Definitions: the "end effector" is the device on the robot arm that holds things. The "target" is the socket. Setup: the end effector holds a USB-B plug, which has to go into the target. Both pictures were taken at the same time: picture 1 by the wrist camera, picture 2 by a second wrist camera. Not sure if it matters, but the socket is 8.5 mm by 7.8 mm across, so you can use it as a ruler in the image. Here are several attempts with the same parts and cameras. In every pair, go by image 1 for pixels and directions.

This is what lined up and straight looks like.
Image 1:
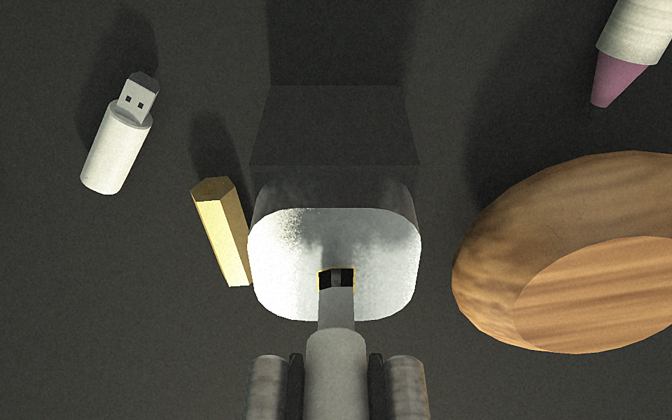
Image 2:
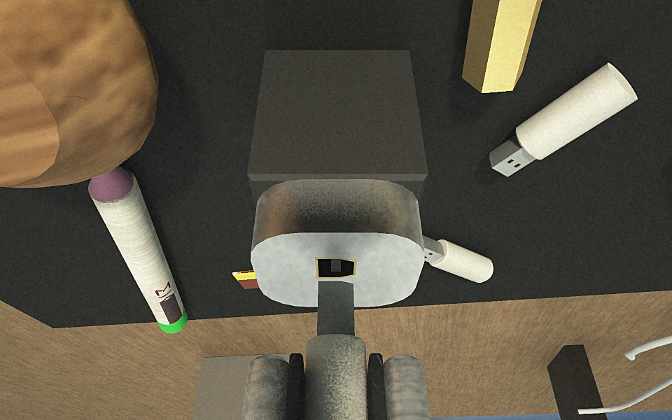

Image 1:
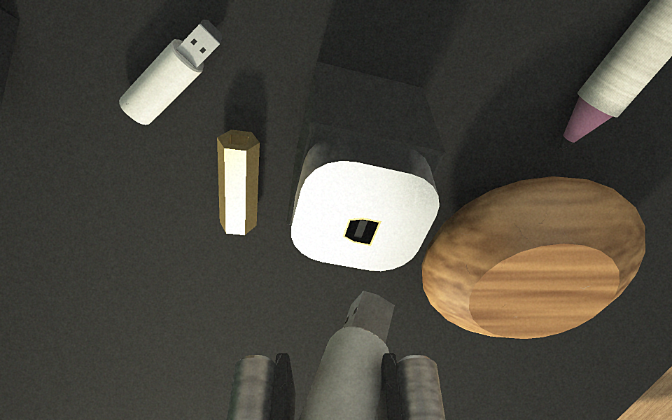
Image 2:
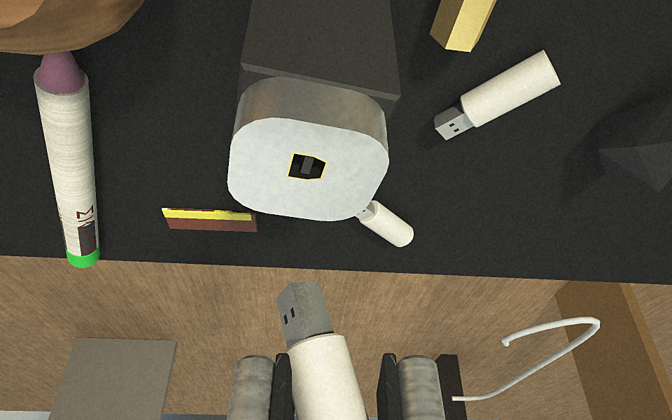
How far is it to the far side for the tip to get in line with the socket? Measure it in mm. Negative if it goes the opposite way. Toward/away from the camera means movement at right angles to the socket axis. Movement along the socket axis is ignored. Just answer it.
4
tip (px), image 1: (371, 305)
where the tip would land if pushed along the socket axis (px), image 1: (364, 219)

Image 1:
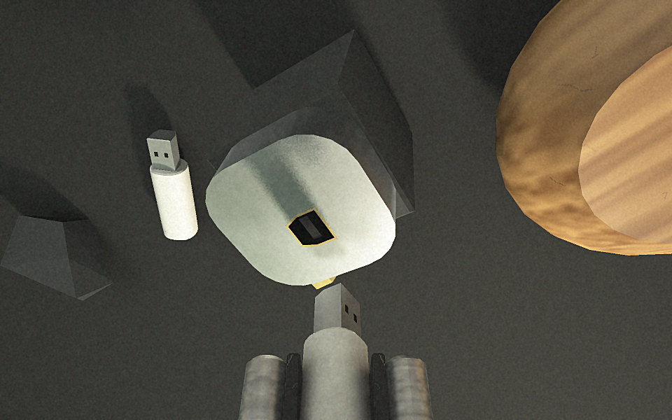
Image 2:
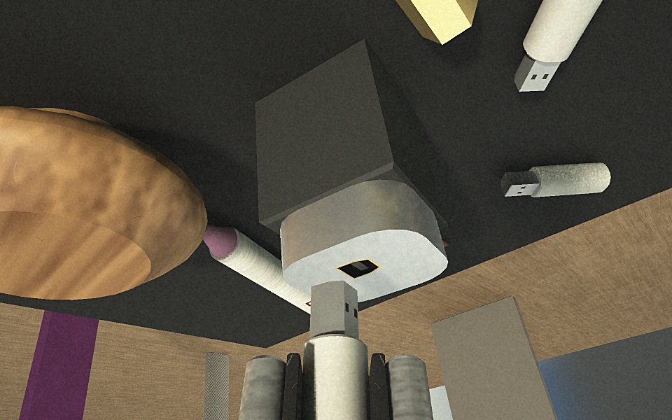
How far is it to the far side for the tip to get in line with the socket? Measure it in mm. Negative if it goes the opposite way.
-10
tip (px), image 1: (335, 298)
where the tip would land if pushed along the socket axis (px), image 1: (340, 269)

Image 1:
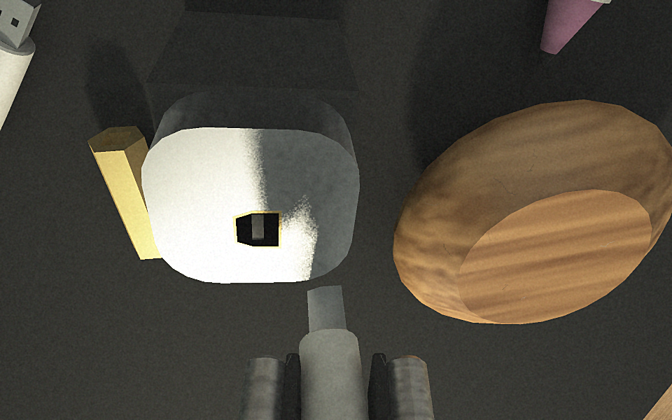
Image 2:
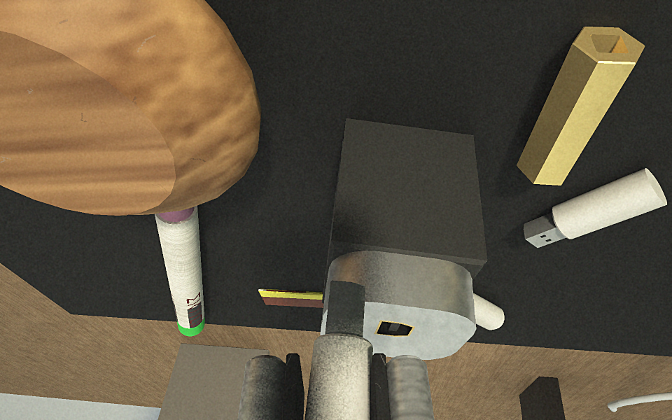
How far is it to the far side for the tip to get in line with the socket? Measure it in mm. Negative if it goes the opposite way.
-20
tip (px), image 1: (324, 297)
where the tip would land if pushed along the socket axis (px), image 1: (324, 296)

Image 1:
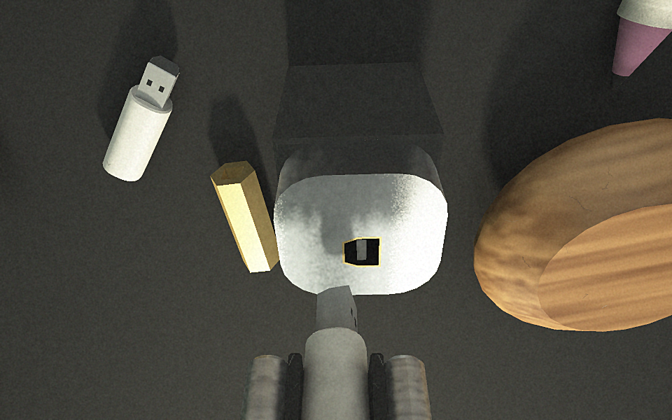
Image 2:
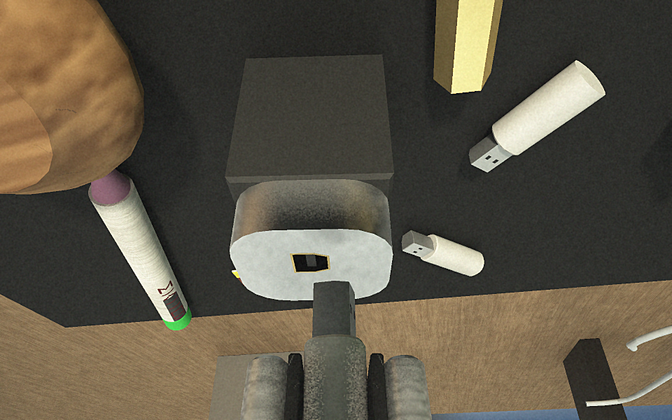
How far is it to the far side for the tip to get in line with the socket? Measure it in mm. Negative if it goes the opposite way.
-5
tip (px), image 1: (336, 298)
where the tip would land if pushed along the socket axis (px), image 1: (336, 268)

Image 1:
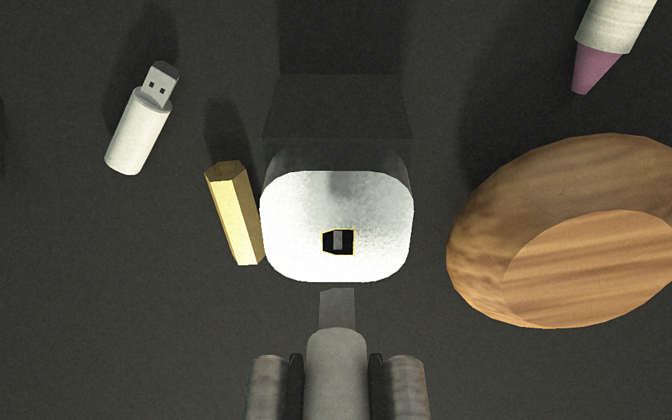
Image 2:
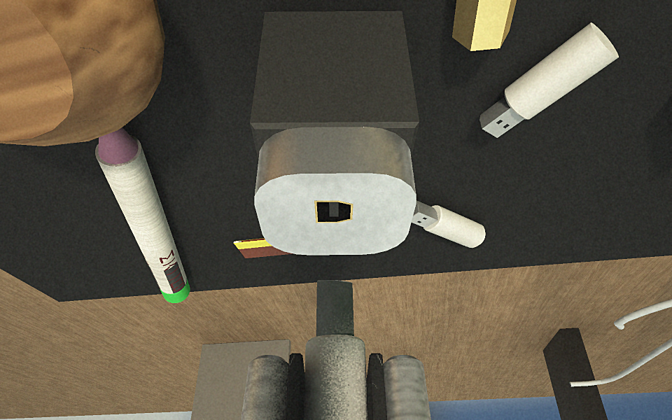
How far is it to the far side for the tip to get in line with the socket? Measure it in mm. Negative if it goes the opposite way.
0
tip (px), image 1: (337, 299)
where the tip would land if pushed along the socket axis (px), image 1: (337, 241)
